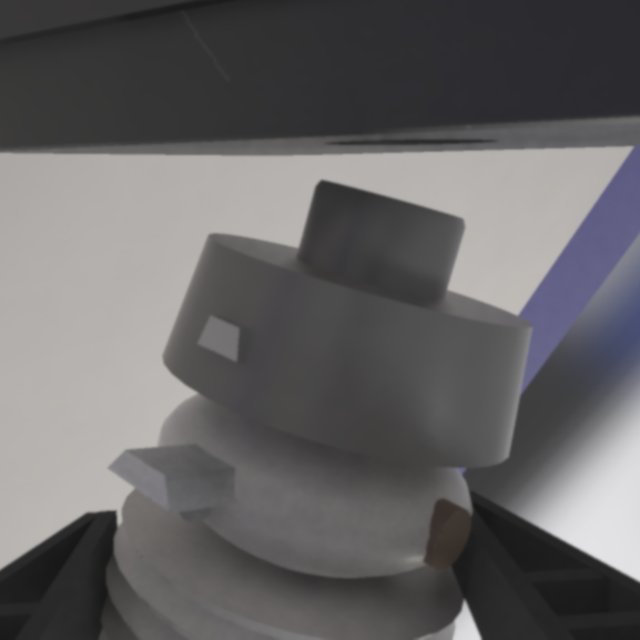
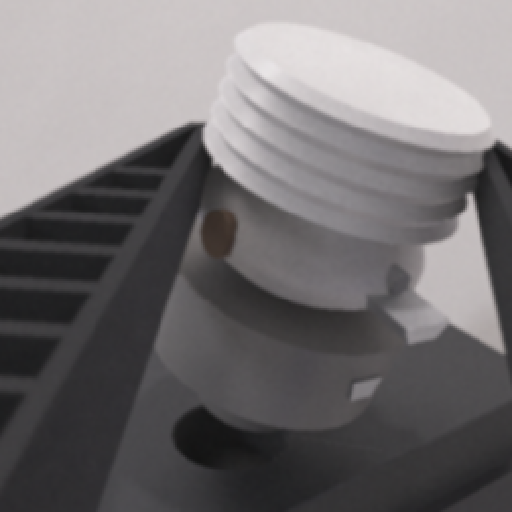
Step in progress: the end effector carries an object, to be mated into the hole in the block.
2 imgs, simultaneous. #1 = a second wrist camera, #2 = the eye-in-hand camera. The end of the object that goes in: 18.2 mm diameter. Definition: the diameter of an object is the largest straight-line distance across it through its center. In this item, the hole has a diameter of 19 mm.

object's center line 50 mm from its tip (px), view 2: (347, 134)
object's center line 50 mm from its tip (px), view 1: (281, 589)
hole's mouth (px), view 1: (410, 142)
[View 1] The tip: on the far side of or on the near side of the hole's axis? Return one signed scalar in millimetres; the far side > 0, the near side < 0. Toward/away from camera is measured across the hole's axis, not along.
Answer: +0.7
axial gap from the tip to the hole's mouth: 6.4 mm
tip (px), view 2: (244, 397)
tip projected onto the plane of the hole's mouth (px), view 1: (392, 143)
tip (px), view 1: (392, 199)
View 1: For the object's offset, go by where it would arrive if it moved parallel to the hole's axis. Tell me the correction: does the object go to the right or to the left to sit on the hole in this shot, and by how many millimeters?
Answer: To the right, 2.1 millimeters
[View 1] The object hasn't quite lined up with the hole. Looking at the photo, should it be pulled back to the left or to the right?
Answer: It should be pulled back to the right.
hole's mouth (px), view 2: (230, 433)
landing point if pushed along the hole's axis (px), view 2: (242, 430)
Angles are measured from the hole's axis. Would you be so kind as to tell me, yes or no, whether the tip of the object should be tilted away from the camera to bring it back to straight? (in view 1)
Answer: No
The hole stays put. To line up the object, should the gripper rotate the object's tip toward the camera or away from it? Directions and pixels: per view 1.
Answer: Rotate the tip 3.4° toward the camera.
